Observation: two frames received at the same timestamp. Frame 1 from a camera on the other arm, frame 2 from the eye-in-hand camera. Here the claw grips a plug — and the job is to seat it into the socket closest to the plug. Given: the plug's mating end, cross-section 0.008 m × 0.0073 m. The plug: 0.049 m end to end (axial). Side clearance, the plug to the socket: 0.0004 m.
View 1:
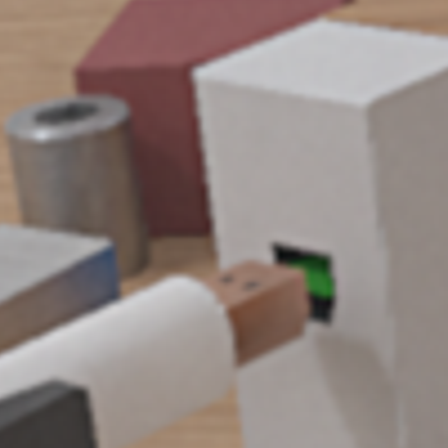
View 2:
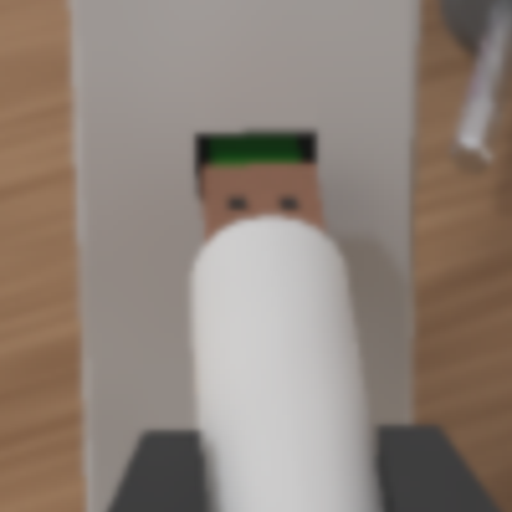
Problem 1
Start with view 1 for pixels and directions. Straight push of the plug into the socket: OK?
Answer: Yes. It's lined up and straight, so push it straight in.
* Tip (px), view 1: (281, 297)
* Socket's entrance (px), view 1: (305, 284)
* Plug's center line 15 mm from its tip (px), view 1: (178, 347)
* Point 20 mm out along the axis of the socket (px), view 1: (167, 350)
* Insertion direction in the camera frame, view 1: [0.68, -0.42, 0.60]
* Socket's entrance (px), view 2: (256, 181)
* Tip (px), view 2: (259, 208)
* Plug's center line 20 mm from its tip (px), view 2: (275, 363)
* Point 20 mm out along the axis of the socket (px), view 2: (272, 330)
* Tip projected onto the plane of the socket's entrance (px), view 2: (256, 183)
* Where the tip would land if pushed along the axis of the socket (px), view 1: (305, 286)
